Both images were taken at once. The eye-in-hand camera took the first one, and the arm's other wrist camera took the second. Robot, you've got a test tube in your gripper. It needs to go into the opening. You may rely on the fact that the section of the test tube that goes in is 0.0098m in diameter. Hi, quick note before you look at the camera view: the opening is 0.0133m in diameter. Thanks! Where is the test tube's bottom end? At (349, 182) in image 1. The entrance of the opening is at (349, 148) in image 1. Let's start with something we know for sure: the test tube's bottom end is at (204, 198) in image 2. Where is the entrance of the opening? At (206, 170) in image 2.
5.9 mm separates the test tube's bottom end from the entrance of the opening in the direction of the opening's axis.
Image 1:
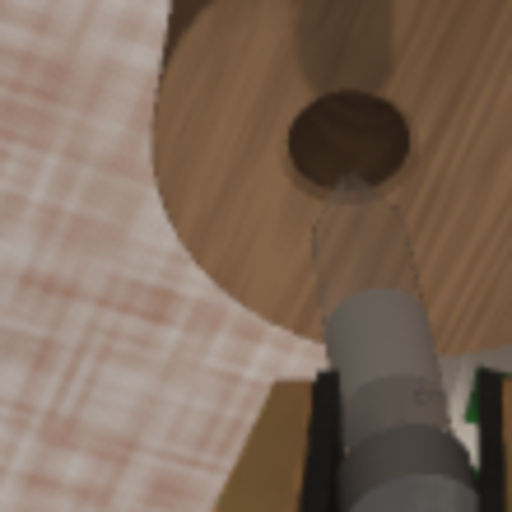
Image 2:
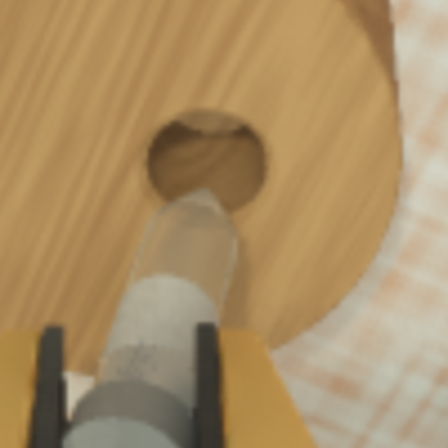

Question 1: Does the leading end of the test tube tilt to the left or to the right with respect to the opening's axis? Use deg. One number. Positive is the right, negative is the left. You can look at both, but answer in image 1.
-6
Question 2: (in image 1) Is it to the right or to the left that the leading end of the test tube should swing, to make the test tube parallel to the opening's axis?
right
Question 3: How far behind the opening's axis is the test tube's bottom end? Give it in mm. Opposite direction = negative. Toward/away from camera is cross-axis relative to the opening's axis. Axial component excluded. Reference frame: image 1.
0.0
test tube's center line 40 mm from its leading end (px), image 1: (402, 470)
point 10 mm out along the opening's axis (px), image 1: (349, 206)
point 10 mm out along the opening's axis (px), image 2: (202, 218)
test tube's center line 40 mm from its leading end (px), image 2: (135, 427)
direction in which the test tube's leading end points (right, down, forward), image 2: [0.16, -0.54, 0.82]
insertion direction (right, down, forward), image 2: [0.06, -0.55, 0.84]
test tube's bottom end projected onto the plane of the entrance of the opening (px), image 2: (206, 170)
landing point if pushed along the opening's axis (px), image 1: (348, 147)
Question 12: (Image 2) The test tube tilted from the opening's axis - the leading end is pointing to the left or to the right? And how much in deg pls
right, 6°
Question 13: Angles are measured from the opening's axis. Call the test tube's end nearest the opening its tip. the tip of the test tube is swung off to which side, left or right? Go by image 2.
right
